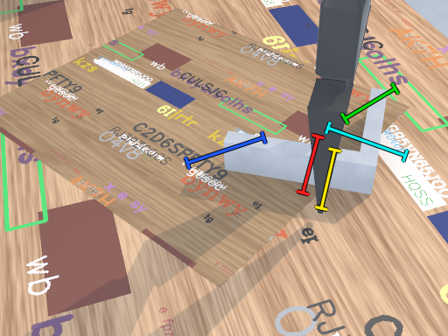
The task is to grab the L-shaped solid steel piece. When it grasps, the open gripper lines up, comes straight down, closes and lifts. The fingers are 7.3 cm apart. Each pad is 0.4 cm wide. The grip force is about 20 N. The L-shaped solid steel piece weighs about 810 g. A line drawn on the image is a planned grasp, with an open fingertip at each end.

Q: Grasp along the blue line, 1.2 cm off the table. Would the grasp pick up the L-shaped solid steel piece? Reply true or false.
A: false
